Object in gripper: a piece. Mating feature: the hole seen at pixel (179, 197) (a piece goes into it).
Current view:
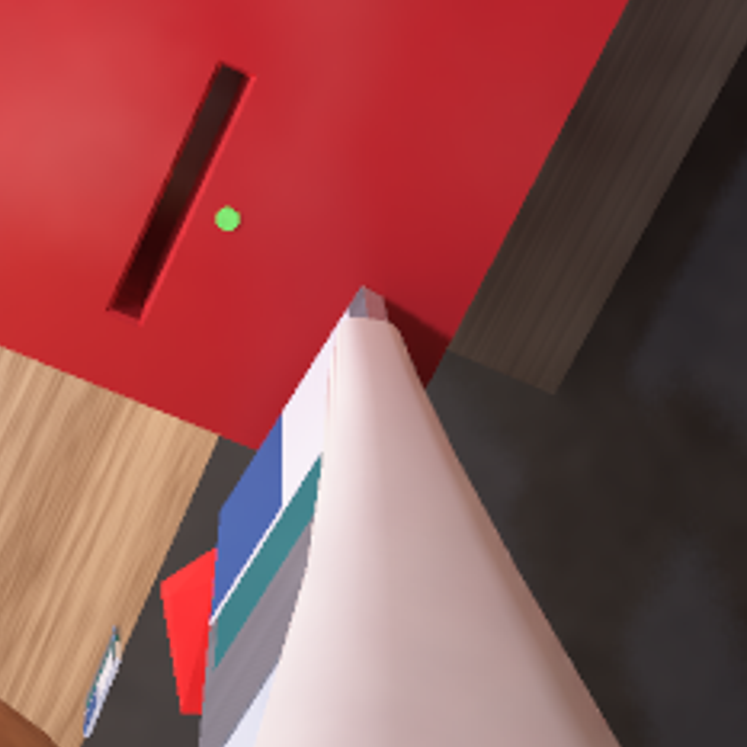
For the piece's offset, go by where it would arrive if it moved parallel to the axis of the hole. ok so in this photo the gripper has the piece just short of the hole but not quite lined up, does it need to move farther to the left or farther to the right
farther to the left

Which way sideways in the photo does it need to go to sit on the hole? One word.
left

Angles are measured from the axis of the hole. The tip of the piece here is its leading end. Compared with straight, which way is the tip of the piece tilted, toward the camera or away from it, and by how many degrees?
Away from the camera, 6°

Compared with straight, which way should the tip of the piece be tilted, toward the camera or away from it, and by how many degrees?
Toward the camera, 6°

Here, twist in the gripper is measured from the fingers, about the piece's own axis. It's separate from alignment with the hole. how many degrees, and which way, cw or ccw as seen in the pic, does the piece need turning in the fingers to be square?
21° ccw

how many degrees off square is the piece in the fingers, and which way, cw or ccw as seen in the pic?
21° cw

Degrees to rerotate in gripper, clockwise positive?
-21°

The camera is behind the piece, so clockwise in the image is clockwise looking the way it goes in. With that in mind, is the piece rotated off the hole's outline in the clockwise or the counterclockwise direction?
It's rotated off in the clockwise direction.

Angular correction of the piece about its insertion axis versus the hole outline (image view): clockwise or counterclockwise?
counterclockwise

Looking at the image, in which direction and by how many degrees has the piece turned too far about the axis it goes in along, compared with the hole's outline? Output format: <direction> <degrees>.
clockwise 7

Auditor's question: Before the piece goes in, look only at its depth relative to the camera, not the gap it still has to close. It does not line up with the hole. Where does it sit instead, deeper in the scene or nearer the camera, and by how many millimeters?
Deeper in the scene, 16.8 mm

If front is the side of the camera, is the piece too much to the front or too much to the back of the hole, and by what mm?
Too much to the back, 16.8 mm.

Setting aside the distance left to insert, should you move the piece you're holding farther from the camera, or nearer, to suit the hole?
Nearer

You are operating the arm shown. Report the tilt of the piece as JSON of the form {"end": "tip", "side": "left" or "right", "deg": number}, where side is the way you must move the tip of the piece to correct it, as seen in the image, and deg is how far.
{"end": "tip", "side": "right", "deg": 2}
